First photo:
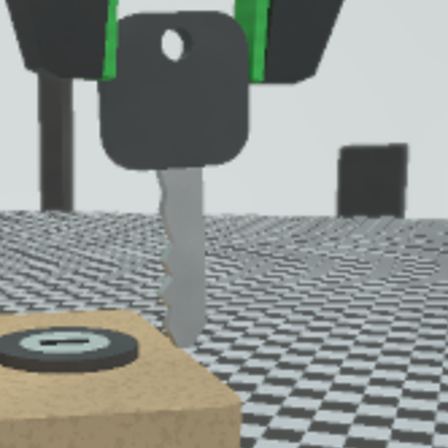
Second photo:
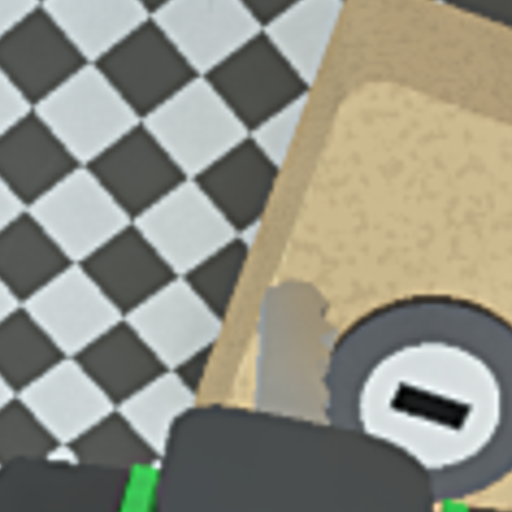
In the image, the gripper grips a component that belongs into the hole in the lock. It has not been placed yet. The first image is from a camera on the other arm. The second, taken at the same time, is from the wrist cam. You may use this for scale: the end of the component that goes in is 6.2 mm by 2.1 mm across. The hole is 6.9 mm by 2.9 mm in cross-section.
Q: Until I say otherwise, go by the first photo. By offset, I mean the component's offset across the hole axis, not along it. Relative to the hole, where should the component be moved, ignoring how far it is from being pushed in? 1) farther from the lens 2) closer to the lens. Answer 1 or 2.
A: 1
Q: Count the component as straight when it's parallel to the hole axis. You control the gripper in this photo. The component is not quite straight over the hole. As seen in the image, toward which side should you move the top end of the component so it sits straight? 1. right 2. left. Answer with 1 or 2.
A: 1
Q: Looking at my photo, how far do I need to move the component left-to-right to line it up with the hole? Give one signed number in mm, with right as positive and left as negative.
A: -15.6 mm
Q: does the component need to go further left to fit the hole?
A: yes
